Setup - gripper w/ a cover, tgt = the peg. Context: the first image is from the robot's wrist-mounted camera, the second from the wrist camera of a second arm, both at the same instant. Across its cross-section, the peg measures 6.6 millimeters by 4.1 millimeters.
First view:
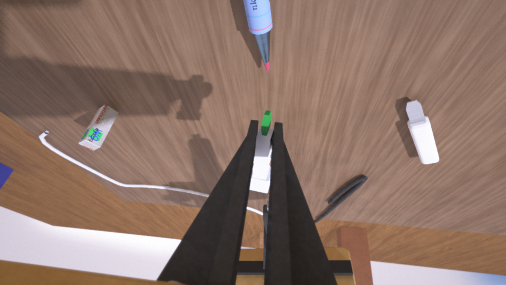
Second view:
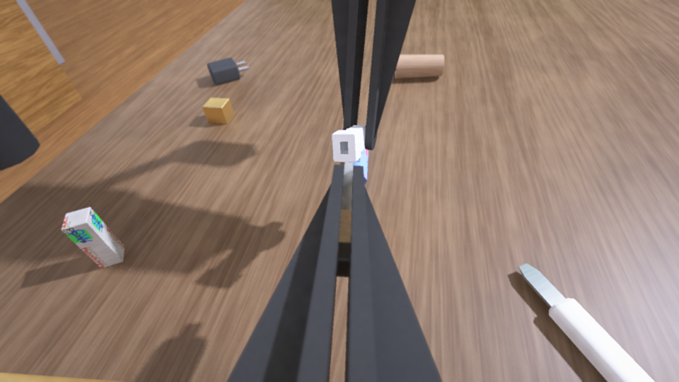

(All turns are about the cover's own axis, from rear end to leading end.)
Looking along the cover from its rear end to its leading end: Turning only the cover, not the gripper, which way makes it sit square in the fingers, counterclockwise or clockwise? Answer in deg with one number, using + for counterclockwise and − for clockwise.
8
